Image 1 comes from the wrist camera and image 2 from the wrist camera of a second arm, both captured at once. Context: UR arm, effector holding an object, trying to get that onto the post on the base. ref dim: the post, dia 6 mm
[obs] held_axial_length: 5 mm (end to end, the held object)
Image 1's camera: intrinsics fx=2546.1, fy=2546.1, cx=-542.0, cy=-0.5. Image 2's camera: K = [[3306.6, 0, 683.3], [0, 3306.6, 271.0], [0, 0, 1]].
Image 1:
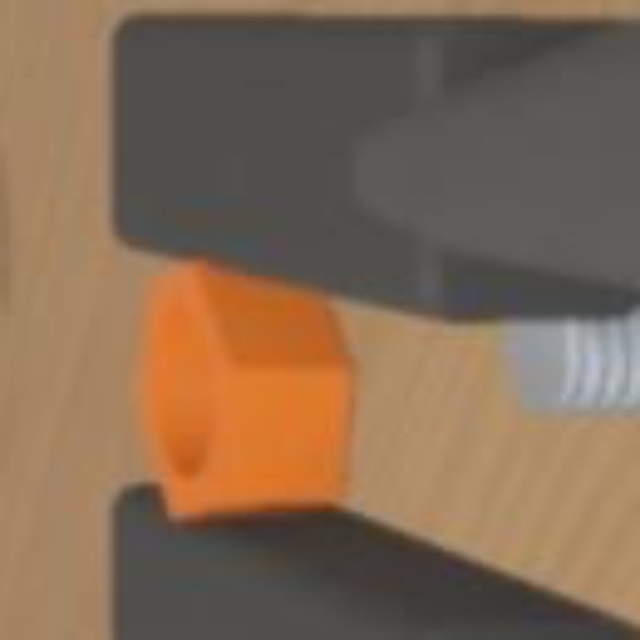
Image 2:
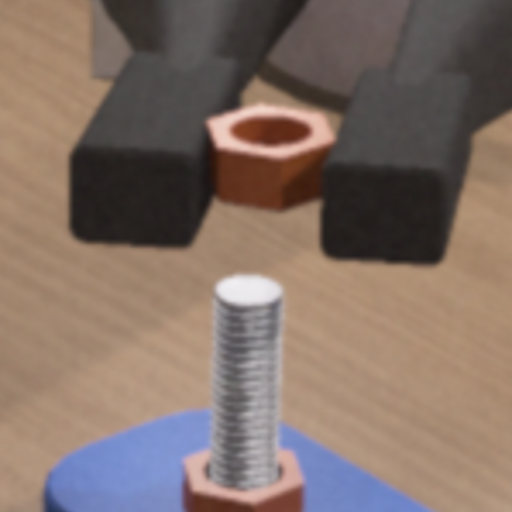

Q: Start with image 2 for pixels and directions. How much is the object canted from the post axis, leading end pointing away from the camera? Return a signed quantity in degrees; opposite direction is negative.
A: -1
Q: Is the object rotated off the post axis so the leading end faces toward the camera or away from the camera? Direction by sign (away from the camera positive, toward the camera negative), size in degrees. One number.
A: -1
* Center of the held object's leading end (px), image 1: (304, 389)
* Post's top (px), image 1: (535, 344)
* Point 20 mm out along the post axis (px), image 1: (56, 360)
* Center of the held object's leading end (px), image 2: (270, 187)
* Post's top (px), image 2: (248, 290)
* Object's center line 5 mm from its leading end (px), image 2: (270, 131)
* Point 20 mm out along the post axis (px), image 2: (255, 71)
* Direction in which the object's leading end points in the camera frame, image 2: [-0.06, 0.90, 0.43]
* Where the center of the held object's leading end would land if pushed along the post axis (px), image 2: (267, 291)
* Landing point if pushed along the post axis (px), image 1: (536, 382)
